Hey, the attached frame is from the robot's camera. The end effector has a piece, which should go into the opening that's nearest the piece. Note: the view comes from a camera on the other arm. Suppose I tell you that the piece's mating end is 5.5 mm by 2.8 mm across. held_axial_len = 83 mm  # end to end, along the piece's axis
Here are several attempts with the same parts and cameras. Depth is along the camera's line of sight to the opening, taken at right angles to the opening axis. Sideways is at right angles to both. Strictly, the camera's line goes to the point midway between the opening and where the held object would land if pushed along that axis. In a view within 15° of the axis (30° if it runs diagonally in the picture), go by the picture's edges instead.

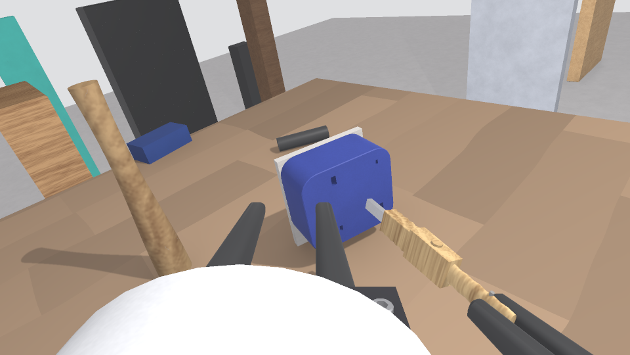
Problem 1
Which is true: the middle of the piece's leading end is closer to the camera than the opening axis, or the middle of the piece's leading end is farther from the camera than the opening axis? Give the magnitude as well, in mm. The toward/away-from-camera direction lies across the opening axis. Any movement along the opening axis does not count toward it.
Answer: farther, 4 mm
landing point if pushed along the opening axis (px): (339, 181)

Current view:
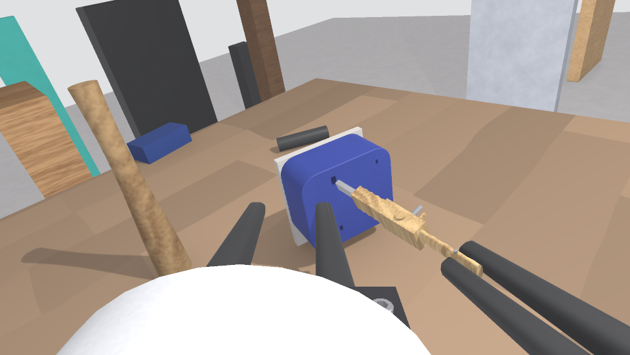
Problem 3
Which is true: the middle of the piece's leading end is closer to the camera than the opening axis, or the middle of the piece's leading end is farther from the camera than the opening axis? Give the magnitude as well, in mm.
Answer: closer, 4 mm
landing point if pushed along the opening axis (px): (329, 177)

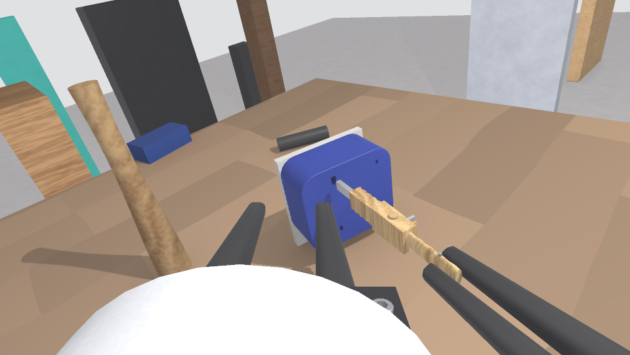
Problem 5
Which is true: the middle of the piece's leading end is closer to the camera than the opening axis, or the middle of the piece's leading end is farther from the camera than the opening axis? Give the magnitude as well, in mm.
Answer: 0 mm
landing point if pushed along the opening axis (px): (333, 180)

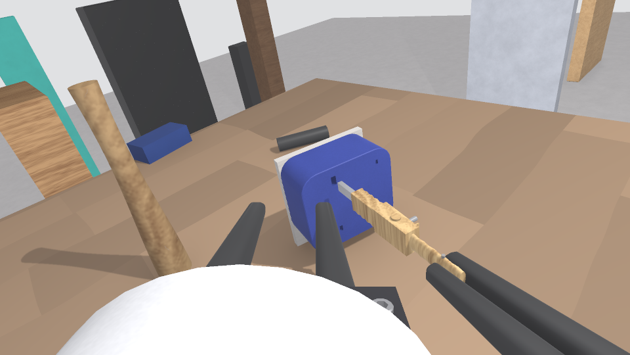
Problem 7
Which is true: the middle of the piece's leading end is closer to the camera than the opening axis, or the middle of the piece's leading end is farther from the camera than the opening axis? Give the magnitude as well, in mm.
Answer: 0 mm
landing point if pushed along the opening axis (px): (333, 180)
